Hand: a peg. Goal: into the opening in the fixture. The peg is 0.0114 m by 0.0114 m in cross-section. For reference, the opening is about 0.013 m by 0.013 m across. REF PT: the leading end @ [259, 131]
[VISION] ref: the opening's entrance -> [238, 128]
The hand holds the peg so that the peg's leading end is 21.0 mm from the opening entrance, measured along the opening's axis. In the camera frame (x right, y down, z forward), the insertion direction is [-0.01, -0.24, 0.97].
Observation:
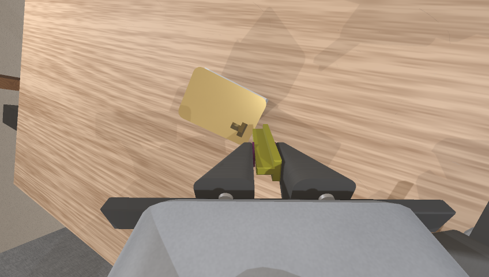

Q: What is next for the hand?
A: Tilt the peg's rear end 7.8° toward the top of the picture, pivoting on its leading end. Roll it 26.2° clockwise, as seen from its rear end. Shift the peg 17.2 mm to the left and 1.6 mm toward the bottom of the picture. Then slide it straight in.
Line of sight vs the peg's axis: 19.9°
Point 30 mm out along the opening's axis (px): [236, 135]
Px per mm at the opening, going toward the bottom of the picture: 1.1
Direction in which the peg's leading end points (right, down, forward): [0.01, -0.37, 0.93]
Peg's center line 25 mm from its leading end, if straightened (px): [263, 139]
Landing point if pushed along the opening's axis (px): [257, 126]
